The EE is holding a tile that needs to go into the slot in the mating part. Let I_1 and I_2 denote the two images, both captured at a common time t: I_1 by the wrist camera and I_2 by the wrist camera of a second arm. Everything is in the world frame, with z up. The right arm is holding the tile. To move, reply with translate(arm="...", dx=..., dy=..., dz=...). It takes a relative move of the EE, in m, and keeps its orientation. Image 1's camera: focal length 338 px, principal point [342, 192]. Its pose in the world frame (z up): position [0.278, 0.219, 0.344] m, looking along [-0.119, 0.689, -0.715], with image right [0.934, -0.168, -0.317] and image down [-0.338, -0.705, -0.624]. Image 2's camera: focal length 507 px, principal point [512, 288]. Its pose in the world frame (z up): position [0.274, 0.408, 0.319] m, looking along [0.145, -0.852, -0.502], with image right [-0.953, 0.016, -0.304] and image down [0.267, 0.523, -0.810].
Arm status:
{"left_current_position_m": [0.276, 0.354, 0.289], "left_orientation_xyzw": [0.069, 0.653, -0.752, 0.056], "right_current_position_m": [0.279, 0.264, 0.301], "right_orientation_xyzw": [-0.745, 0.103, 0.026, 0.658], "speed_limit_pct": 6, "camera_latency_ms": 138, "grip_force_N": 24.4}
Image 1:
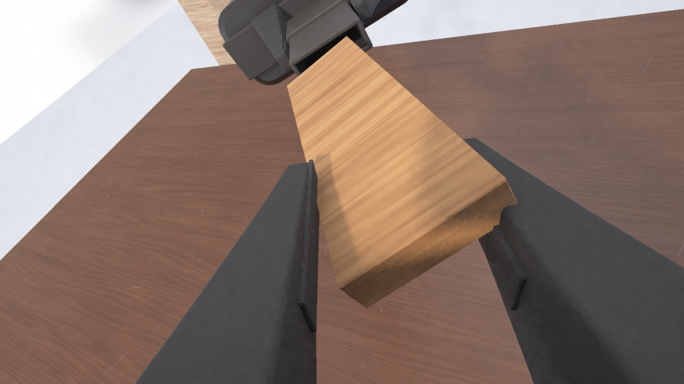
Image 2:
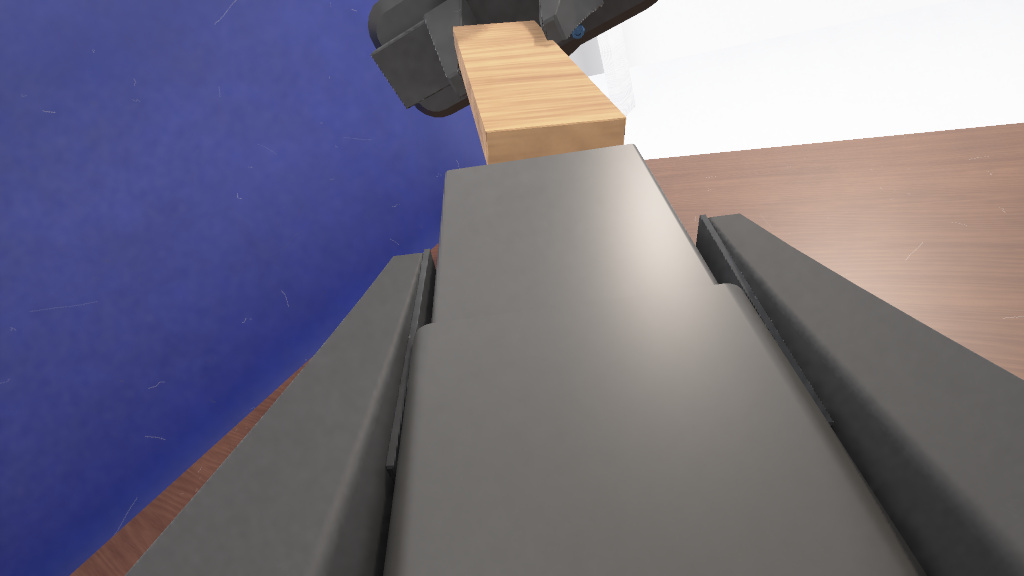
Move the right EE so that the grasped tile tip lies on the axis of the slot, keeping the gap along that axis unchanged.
translate(arm="right", dx=0.004, dy=0.000, dz=-0.001)
